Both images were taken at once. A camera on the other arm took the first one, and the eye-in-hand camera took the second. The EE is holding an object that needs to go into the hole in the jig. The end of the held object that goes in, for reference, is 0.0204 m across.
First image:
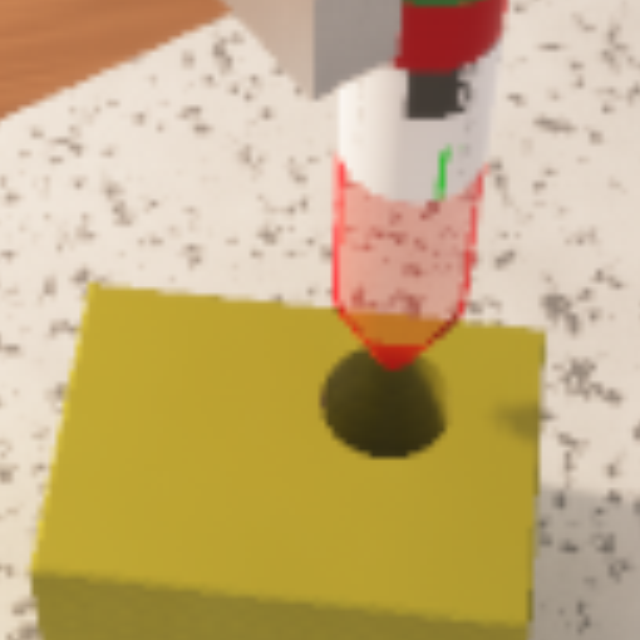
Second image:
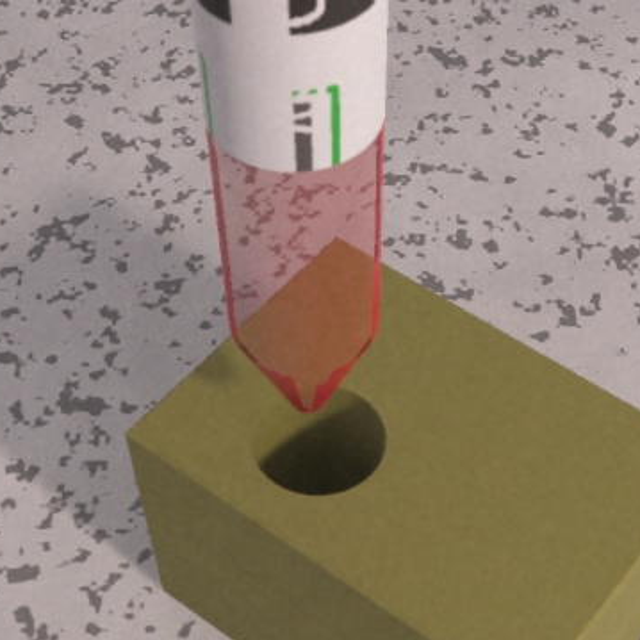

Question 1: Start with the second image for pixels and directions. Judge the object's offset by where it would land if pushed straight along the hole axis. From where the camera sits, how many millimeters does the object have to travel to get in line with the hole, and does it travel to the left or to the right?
1 mm, to the right
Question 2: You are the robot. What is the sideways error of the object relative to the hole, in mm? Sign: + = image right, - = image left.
-1 mm
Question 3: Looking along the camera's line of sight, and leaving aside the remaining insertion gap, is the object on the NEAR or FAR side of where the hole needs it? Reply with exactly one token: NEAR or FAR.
NEAR
